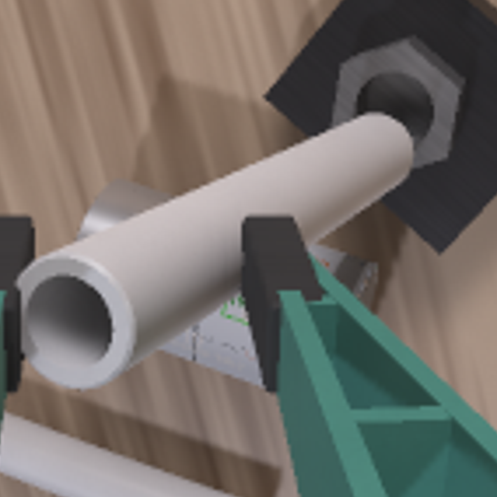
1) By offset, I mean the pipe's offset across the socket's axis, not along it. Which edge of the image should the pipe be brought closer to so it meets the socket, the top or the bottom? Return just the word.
top
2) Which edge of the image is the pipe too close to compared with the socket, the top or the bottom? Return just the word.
bottom
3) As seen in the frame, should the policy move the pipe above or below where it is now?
Above
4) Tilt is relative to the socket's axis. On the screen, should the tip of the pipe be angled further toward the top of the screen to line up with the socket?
Yes
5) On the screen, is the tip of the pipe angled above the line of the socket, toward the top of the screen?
No
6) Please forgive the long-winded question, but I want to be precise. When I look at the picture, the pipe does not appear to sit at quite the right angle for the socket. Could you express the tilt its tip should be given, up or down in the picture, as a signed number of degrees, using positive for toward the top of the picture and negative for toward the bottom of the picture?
+4.9°
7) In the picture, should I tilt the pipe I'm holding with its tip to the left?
Yes
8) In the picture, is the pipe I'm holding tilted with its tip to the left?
No
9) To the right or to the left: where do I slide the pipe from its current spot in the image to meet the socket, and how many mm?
To the right, 2.3 mm
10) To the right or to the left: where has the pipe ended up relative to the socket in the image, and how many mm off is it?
To the left, 2.3 mm
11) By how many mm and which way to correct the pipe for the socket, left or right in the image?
2.3 mm right
